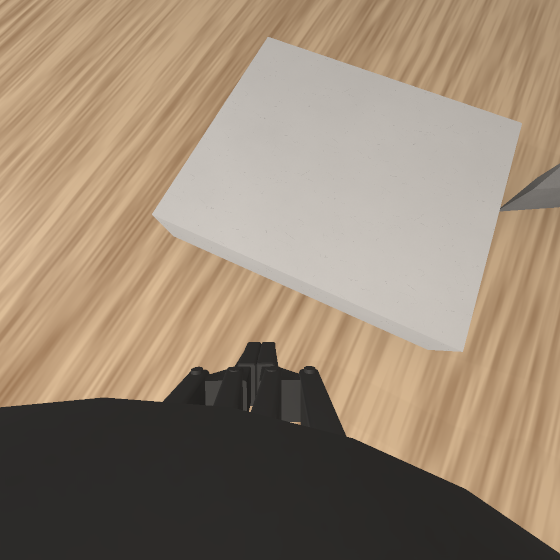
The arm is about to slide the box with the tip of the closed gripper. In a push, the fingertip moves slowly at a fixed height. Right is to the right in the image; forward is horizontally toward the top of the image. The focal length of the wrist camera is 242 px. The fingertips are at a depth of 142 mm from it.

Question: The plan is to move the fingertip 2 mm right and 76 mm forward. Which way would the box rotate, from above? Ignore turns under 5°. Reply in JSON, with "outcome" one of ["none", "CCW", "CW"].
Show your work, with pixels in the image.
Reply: The push goes from (261, 358) to (267, 238).
In the image, it goes mostly up.
The center of mass is at (341, 181).
The push's line passes left of the center of mass.
Pushing up, left of the center of mass, turns it clockwise.
Answer: {"outcome": "CW"}
